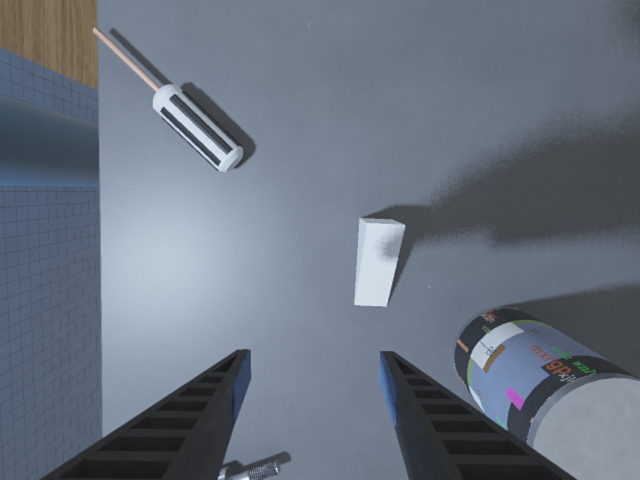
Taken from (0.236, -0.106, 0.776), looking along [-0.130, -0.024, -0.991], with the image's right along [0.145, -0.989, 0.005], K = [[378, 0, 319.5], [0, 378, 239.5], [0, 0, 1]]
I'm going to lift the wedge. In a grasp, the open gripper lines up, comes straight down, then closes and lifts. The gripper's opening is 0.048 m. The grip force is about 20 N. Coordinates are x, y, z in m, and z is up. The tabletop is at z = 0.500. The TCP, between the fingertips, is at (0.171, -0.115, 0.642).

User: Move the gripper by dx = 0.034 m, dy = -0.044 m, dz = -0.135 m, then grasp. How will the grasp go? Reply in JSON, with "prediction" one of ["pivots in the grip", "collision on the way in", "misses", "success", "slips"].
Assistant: {"prediction": "success"}
